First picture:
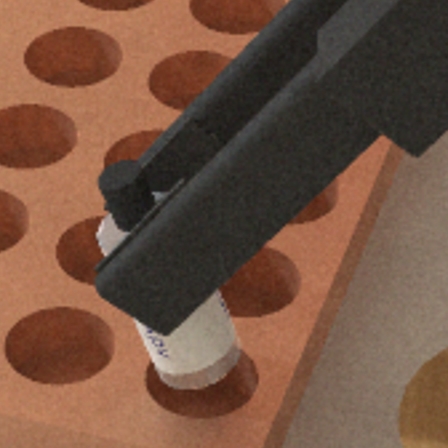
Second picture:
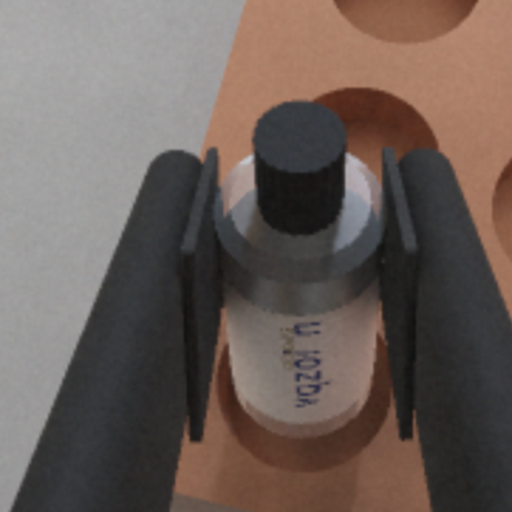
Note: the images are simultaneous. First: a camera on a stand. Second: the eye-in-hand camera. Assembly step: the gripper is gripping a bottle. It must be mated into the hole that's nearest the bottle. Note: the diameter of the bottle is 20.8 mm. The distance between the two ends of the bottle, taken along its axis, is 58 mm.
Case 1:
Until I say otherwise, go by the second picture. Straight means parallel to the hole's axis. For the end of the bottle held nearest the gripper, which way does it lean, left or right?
right

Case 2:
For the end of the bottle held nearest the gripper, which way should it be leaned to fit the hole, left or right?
left

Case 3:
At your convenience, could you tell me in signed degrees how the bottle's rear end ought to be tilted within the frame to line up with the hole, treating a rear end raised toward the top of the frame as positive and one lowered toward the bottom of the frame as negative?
-19°

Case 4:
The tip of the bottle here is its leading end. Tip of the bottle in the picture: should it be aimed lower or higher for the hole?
higher

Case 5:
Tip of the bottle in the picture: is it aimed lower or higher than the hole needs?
lower
